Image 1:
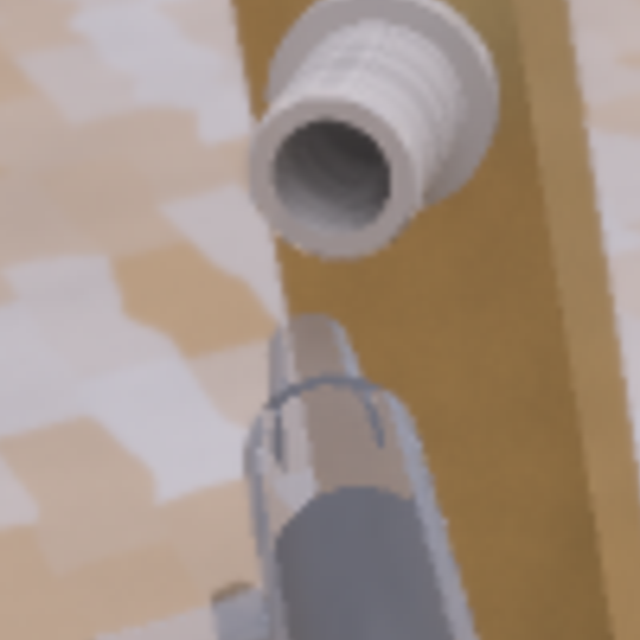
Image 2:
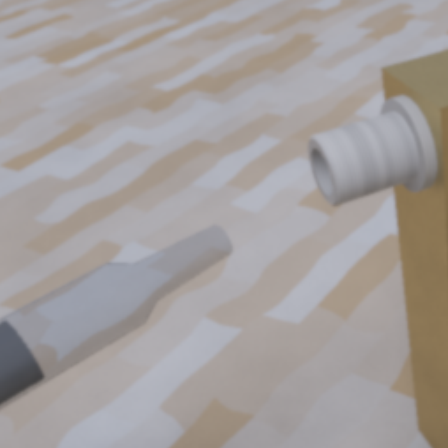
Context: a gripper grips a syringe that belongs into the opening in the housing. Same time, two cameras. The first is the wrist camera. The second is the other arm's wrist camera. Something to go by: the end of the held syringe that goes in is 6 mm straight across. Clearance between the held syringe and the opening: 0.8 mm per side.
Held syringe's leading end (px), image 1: [308, 352]
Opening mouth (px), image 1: [331, 177]
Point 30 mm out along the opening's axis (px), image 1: [205, 370]
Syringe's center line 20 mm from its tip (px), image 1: [339, 490]
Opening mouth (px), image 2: [321, 172]
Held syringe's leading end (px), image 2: [222, 239]
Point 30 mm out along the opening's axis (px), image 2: [121, 236]
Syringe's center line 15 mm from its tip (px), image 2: [130, 290]
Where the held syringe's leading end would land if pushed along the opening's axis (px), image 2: [330, 202]
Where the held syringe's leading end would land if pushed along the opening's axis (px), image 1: [373, 243]
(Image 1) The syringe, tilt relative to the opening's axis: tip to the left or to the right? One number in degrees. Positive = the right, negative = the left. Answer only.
-18
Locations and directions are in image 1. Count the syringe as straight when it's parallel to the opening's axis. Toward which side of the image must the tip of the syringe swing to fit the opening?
Right
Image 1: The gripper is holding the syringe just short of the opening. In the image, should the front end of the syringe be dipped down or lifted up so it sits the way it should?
up
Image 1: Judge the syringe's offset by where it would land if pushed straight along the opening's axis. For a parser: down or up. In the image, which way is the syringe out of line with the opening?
down
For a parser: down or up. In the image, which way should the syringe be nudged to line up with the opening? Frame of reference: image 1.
up
